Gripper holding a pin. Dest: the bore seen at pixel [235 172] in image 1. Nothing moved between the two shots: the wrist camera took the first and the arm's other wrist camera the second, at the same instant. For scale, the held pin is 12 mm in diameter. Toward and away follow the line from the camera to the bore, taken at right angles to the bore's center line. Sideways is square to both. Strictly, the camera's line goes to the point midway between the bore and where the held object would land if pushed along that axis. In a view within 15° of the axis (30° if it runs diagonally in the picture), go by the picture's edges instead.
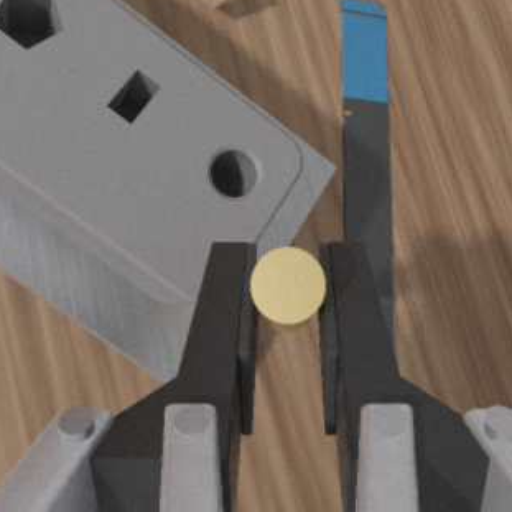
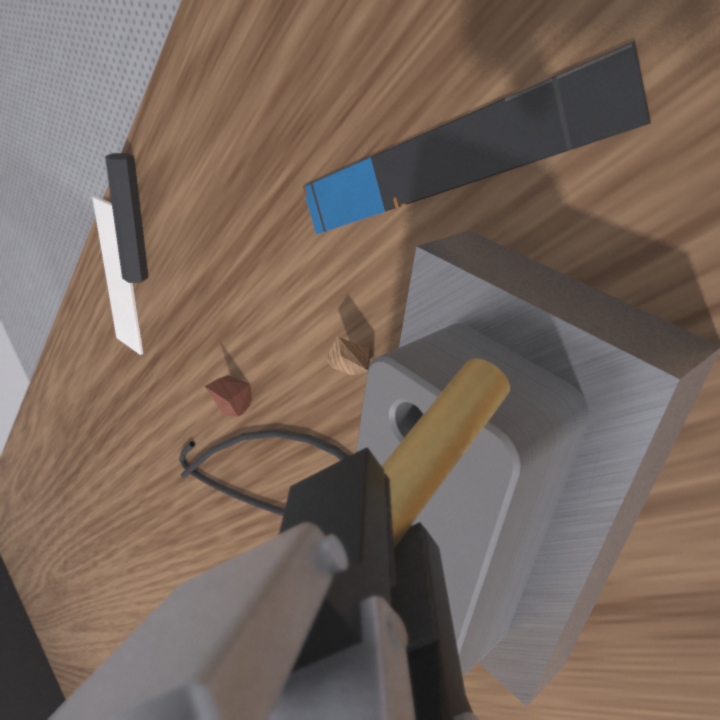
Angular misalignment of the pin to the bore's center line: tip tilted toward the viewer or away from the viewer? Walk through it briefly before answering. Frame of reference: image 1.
Tip at (288, 307)
50 mm back along its center line: (288, 293)
If it were straight, that would be at (382, 303)
The difference has a component of 79.1 px toward the viewer
At about 4.85 px/mm, that's 79.1 / 4.85 = 16.3 mm
Its rear end leans asin(16.3 / 50) = 19° that way, so its tip points away from the viewer
Final answer: Away
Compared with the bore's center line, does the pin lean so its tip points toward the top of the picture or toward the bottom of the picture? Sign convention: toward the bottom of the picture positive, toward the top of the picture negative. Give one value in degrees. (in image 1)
9
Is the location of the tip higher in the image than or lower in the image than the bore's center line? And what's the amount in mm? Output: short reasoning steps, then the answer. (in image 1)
Tip at (288, 307), bore at (235, 172)
Gap along the axis ≈ 3.8 mm
Pushed straight in, it lands at (282, 308)
Its miss has a component of 143.4 px toward the bottom of the picture
Scale that way ≈ 3.81 px/mm
Offset = 143.4 / 3.81 = 37.6 mm
Final answer: 37.6 mm lower
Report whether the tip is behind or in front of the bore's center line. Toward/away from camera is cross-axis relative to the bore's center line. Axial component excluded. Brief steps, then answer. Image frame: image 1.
Image 1: tip at (288, 307), bore at (235, 172)
Image 2: tip at (486, 378), bore at (408, 425)
Let g be the gap along the axis, d the offset away from image 1's camera, and s the offset downward in image 1
s ≈ 37.6 mm
In image 1 it looks -8.0 mm out along the axis: 0.35 g + 0.9 d - 0.28 s = -8.0
In image 2 it looks -20.9 mm out along the axis: 0.77 g - 0.01 d - 0.64 s = -20.9
Solving: g = 4.1 mm, d = 1.2 mm
Final answer: Behind
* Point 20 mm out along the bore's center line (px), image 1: (259, 156)
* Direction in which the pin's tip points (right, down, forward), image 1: [0.01, 0.32, 0.95]
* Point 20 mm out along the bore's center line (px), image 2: (356, 454)
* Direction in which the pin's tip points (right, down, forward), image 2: [0.60, -0.63, 0.49]
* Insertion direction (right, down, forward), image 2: [0.72, -0.31, 0.62]
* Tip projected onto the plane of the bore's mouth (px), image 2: (496, 373)
